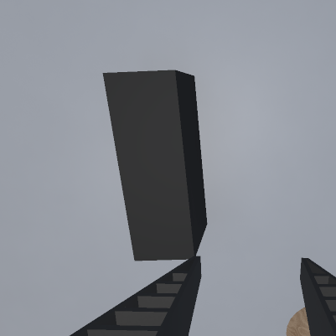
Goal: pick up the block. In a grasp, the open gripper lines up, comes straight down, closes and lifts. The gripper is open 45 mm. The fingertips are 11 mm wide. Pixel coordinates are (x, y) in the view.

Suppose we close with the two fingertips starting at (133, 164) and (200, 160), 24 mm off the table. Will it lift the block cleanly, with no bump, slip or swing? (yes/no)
yes
